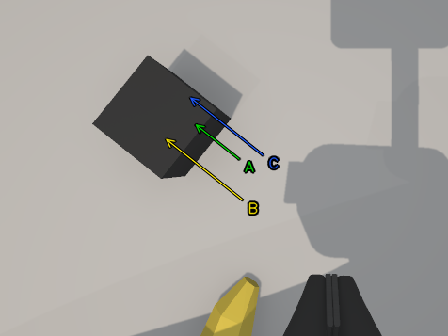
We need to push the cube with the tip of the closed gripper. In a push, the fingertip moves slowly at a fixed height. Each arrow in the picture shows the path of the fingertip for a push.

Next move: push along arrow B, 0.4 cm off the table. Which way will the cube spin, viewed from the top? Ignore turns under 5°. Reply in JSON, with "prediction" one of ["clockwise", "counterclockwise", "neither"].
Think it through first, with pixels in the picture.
The push goes from (242, 200) to (166, 139).
In the picture, it goes mostly left.
The center of mass is at (168, 120). Projected to the push's height, it's at (177, 124).
The push's line passes below the center of mass.
Pushing left, below the center of mass, turns it clockwise.
Answer: {"prediction": "clockwise"}
